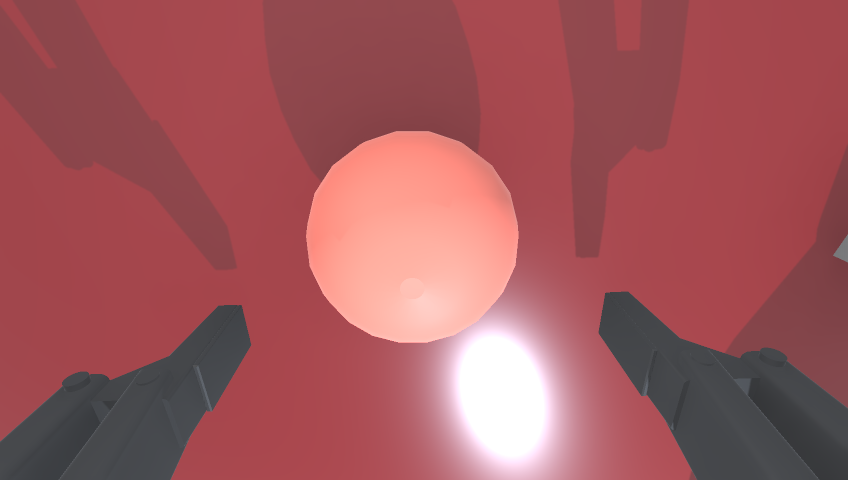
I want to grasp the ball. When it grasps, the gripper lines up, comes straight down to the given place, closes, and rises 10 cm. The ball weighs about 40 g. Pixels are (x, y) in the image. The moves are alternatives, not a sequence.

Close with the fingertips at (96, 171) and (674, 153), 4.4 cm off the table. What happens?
It slips out as the fingers close.

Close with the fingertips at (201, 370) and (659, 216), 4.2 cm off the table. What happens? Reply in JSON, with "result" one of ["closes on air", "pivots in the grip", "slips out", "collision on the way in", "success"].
{"result": "slips out"}

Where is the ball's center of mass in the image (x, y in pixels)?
(413, 236)

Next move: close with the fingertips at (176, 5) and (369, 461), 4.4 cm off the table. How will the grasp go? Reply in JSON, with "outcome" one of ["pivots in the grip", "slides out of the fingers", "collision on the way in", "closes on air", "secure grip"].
{"outcome": "closes on air"}

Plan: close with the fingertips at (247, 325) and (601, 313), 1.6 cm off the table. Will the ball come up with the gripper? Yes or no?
No

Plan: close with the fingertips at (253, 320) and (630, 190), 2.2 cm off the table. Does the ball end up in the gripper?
Yes.
